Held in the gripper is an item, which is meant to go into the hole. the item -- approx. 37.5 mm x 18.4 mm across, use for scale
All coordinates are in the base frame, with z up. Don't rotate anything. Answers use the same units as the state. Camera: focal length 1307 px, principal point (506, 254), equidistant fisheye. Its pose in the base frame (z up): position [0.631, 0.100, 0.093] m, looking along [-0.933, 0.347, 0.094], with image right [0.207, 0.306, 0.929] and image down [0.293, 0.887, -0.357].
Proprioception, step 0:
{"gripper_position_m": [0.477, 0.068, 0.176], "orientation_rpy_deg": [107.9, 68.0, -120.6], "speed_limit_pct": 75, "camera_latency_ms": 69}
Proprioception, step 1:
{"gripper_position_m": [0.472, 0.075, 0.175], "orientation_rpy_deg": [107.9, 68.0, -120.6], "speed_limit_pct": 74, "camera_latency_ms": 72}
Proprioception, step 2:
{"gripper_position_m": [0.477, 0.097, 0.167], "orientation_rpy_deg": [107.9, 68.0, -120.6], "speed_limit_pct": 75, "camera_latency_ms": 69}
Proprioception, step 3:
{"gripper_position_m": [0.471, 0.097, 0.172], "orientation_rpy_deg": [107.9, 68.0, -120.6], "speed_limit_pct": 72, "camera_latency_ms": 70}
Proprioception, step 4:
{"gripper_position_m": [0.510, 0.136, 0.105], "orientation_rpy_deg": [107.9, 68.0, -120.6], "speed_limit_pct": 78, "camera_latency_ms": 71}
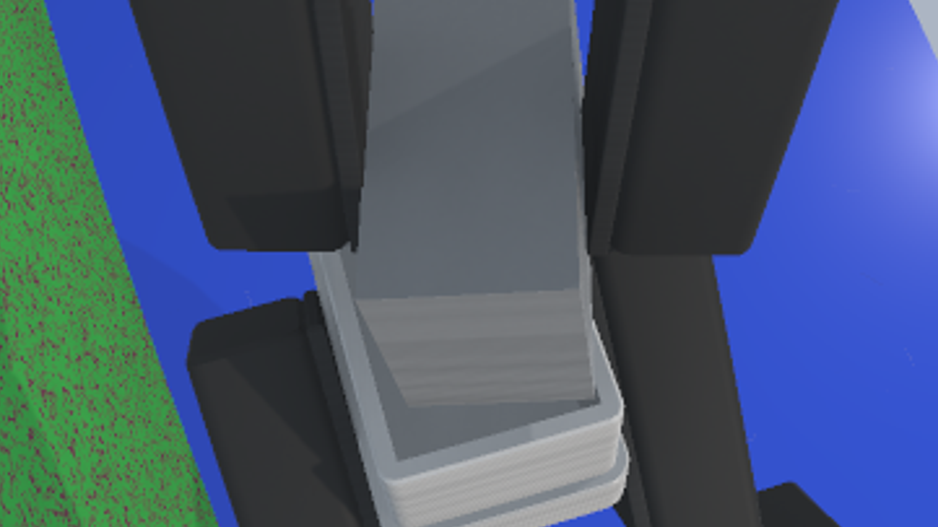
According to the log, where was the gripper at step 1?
[0.472, 0.075, 0.175]
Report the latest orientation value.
[107.9, 68.0, -120.6]
